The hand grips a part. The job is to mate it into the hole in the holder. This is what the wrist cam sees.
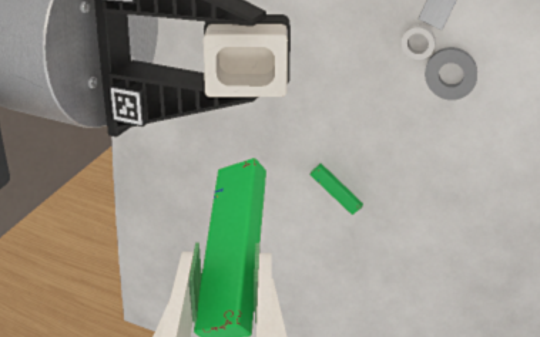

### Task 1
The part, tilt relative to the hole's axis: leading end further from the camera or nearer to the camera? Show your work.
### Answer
Leading end at [242, 169]
50 mm back along its center line: [224, 314]
If it were straight, that would be at [232, 271]
The difference has a component of 51.8 px further from the camera
At about 2.9 px/mm, that's 51.8 / 2.9 = 17.9 mm
Its tail end leans asin(17.9 / 50) = 21° that way, so its leading end points nearer to the camera
Final answer: Nearer
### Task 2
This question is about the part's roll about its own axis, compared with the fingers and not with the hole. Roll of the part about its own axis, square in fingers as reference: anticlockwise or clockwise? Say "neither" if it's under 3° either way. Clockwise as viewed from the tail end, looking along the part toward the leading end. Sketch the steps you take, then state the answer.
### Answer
Across its leading end, its midline runs from [224, 175] to [260, 163]
Square in the fingers, that would run from [221, 168] to [263, 170]
So it's rolled about 30° anticlockwise
Final answer: Anticlockwise
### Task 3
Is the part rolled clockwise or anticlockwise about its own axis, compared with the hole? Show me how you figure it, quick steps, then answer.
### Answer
Across its leading end, its midline runs from [224, 175] to [260, 163]
Matched to the hole, that would run from [221, 168] to [263, 170]
So it's rolled about 29° anticlockwise
Final answer: Anticlockwise
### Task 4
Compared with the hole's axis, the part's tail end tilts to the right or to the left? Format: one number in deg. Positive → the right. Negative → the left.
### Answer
-1
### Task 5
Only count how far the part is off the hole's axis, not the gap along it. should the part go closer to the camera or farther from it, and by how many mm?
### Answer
closer to the camera, 16.3 mm
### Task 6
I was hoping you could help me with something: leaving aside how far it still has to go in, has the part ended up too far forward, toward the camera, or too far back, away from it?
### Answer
back
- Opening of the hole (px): [245, 66]
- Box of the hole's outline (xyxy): [215, 46, 275, 86]
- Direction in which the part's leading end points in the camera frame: [0.06, -0.69, 0.72]
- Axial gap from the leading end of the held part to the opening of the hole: 48.1 mm
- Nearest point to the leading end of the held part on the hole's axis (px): [238, 122]
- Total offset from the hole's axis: 16.5 mm
